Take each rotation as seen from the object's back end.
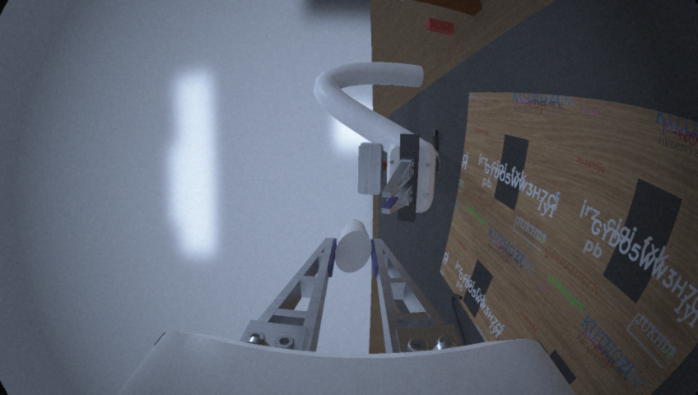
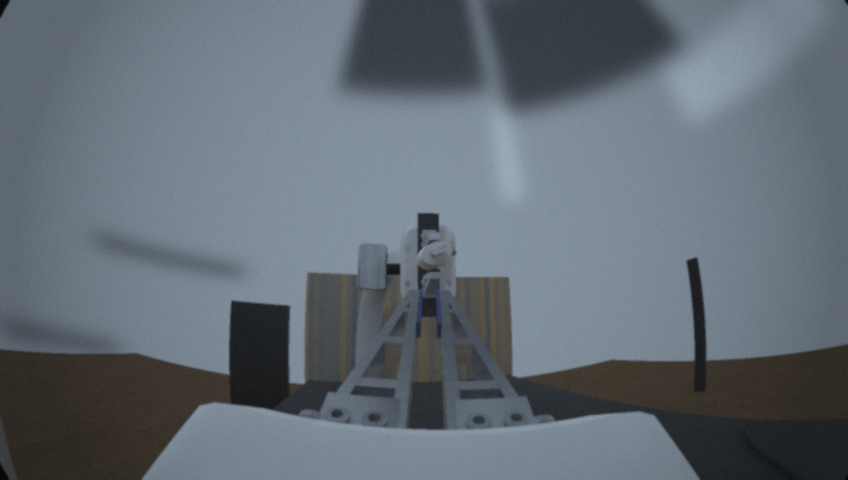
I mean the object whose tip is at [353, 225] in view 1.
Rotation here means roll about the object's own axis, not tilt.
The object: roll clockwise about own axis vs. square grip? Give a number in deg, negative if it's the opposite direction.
+19.5

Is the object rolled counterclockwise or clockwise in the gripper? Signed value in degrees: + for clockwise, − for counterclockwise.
+19.5
